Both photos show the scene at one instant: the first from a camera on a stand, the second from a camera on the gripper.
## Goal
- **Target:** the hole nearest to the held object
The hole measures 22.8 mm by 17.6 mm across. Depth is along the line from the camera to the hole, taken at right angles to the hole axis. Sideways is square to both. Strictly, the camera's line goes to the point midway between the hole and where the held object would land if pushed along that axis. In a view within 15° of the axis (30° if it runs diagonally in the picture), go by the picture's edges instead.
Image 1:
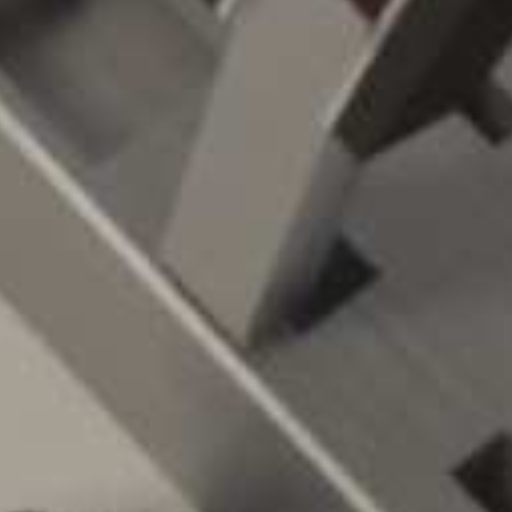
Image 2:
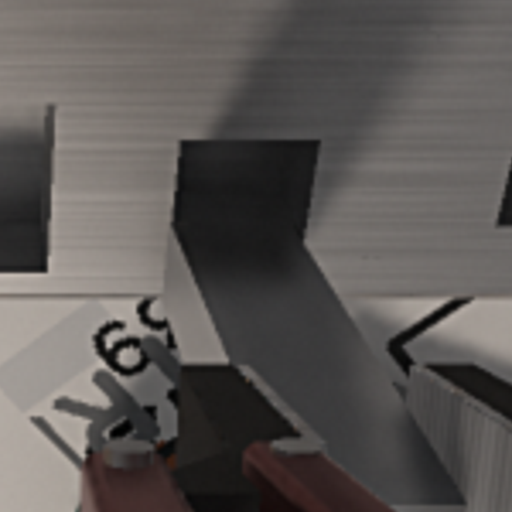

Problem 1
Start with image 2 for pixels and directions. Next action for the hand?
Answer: Shift the held object 7.3 mm right and 8.8 mm towards the camera. Then push it straight in.
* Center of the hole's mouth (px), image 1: (293, 256)
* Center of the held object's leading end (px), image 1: (233, 274)
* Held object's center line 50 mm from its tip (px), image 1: (304, 92)
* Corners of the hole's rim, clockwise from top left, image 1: (204, 237), (287, 176), (382, 276), (299, 338)
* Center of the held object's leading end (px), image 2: (224, 262)
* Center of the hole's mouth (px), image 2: (243, 191)
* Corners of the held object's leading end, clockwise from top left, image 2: (169, 221), (289, 220), (278, 301), (161, 302)
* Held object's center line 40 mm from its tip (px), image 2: (279, 374)
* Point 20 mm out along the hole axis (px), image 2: (267, 242)
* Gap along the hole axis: 3.3 mm
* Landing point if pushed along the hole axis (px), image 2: (221, 253)
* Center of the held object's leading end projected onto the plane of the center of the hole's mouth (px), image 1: (230, 285)
